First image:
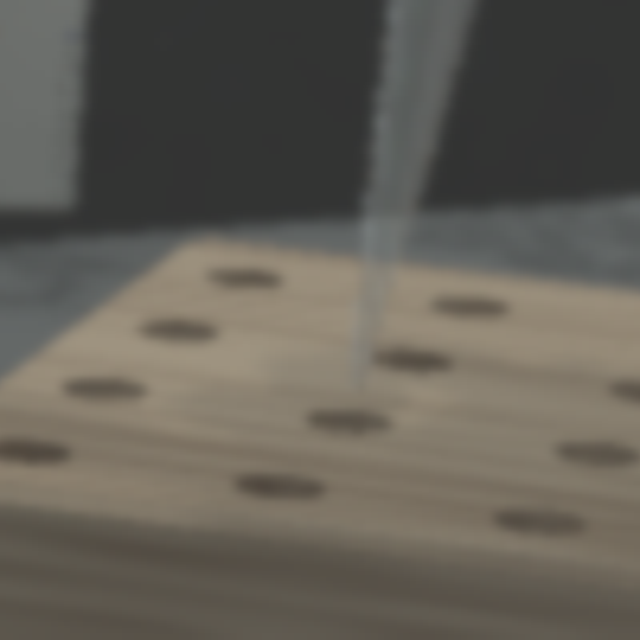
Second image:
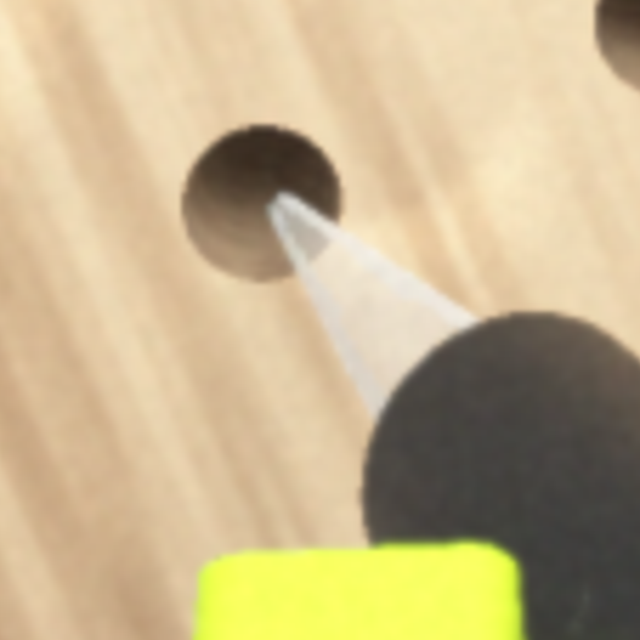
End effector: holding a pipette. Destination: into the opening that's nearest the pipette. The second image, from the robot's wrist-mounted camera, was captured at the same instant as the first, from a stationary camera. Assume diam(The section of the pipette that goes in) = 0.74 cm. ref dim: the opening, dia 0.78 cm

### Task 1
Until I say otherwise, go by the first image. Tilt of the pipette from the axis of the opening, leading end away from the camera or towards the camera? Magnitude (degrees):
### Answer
Towards, 13°

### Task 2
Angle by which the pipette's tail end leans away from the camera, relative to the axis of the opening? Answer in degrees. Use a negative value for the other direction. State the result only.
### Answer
13

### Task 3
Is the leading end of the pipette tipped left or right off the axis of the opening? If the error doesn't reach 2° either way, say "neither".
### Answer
Left

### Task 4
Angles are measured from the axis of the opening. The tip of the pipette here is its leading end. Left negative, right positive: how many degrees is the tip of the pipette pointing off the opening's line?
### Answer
-8°

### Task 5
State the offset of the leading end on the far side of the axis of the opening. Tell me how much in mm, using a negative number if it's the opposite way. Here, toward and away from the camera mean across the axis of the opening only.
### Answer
1.1
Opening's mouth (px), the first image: [348, 421]
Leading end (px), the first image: [355, 387]
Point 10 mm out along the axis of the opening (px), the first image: [356, 304]
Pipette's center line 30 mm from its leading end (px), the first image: [425, 39]
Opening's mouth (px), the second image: [262, 203]
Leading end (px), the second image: [283, 210]
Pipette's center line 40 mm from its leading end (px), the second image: [539, 496]
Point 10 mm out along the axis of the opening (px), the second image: [252, 268]
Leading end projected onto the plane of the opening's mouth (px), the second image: [285, 194]
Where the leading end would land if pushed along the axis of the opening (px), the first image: [353, 417]

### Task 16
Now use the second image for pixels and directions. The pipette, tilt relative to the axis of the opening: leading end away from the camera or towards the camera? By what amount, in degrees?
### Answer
Away, 4°

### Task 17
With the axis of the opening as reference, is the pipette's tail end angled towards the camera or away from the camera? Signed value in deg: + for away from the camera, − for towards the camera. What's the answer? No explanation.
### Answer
-4

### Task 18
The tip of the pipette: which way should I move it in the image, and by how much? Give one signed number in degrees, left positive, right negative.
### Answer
-15°

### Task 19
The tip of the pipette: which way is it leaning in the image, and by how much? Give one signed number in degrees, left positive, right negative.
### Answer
15°
